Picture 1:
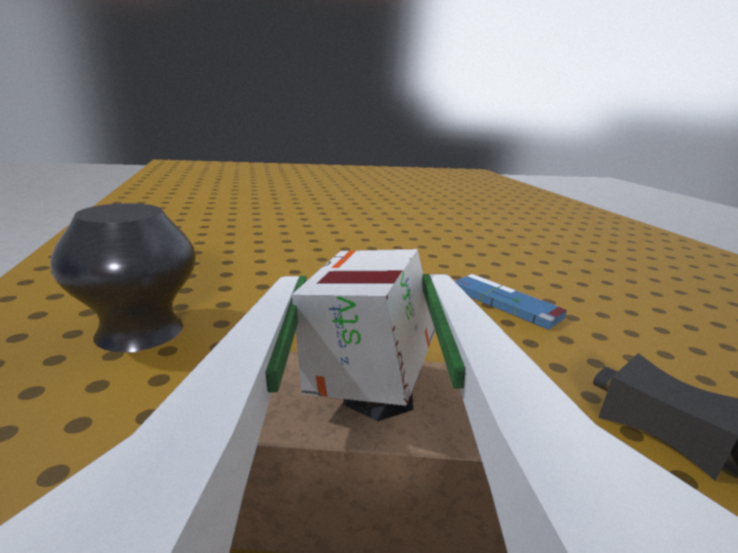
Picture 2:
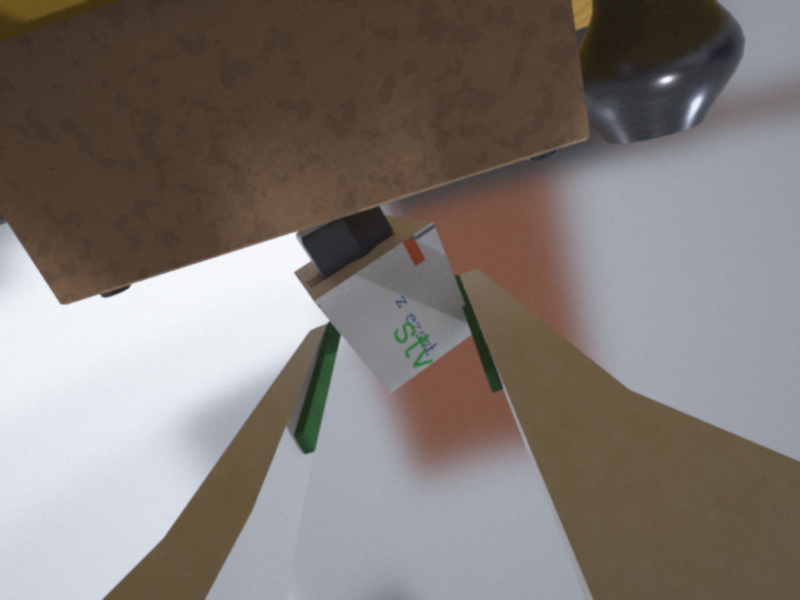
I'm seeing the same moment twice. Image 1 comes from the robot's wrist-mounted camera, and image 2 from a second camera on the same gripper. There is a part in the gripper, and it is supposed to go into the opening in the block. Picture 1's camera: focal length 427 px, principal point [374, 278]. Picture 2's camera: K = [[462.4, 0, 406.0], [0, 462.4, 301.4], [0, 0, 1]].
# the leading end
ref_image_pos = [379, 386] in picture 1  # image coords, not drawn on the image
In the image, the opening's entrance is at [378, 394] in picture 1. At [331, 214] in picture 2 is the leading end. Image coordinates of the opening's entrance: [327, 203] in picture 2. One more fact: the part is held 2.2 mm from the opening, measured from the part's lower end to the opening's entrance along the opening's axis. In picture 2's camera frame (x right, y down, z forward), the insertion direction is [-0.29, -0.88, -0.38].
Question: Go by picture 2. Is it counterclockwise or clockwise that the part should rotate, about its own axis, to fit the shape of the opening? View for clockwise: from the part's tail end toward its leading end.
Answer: counterclockwise

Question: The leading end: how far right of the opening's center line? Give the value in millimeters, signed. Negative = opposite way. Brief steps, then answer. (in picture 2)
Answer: Leading end at [331, 214], opening at [327, 203]
Gap along the axis ≈ 2.2 mm
Pushed straight in, it lands at [327, 203]
Its miss has a component of 0.5 px right
Scale that way ≈ 5.26 px/mm
Offset = 0.5 / 5.26 = 0.1 mm
=> +0.1

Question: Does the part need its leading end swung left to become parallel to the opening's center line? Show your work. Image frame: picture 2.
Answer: Leading end at [331, 214]
30 mm back along its center line: [406, 334]
If it were straight, that would be at [379, 346]
The difference has a component of 28.8 px right
At about 4.62 px/mm, that's 28.8 / 4.62 = 6.2 mm
Its tail end leans asin(6.2 / 30) = 12° that way, so its leading end points left
=> no
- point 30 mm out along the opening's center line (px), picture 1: [388, 287]
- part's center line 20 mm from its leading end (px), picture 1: [367, 317]
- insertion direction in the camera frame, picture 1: [-0.07, 0.92, 0.39]
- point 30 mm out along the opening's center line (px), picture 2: [376, 338]
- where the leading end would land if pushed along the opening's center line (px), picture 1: [378, 393]

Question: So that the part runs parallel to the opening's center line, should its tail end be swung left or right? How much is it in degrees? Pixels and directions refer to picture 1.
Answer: 12° right
